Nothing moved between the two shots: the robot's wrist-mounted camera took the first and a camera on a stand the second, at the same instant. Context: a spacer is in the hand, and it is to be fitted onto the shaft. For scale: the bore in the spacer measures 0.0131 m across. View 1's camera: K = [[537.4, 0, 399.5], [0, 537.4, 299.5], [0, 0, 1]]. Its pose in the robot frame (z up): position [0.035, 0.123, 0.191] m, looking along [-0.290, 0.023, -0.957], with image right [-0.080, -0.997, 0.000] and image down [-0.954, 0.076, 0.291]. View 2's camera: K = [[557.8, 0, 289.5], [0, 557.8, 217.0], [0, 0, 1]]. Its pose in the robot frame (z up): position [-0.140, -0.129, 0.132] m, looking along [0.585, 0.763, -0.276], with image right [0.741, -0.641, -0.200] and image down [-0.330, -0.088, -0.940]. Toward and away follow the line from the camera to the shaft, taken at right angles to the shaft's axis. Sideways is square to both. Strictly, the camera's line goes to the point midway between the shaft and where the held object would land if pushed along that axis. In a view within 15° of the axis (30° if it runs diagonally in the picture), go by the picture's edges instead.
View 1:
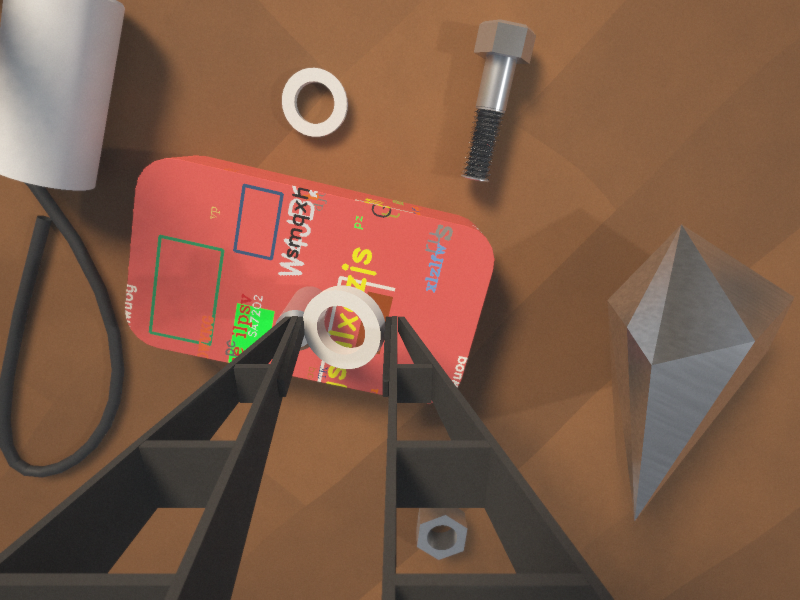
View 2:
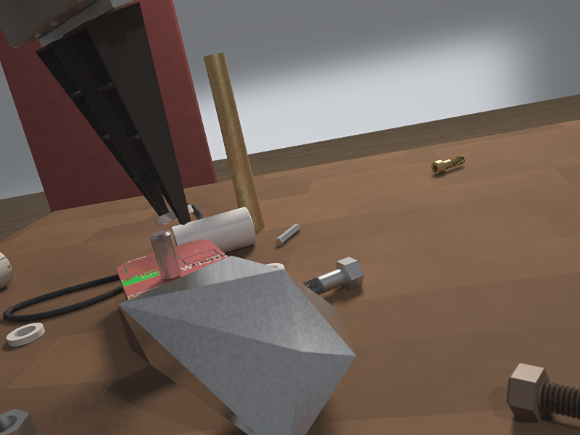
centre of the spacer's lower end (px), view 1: [347, 324]
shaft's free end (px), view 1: [295, 332]
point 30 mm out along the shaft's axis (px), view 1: [270, 379]
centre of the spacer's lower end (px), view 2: [175, 219]
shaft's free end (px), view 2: [159, 232]
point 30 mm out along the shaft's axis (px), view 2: [145, 181]
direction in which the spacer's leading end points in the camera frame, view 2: [0.39, 0.92, 0.04]
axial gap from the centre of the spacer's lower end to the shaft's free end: 8.1 mm
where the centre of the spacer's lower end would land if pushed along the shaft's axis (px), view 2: [179, 233]
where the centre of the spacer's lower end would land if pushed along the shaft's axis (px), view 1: [350, 314]
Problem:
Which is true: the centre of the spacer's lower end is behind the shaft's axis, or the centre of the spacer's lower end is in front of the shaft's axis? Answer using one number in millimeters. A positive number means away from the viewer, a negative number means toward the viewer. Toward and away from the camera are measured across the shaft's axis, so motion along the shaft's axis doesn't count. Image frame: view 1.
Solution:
-10.8
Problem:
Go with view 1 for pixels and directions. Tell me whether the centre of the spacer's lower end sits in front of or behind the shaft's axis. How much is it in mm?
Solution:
10.8 mm in front
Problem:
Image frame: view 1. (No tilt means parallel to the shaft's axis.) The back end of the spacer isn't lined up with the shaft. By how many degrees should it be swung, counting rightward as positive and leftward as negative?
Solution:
+15°
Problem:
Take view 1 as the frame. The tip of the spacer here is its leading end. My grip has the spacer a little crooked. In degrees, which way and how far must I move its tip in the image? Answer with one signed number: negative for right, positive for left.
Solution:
15°
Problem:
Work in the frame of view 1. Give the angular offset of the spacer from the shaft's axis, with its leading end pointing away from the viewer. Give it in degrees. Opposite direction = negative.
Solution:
-9
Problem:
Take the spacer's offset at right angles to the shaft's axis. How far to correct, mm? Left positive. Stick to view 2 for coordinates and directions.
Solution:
10.1 mm
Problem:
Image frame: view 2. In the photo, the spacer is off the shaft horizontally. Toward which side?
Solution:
The right side
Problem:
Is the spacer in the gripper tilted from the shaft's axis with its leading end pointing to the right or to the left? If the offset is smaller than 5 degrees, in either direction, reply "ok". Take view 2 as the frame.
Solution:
right
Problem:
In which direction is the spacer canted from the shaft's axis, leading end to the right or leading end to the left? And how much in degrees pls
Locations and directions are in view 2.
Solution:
8 degrees right
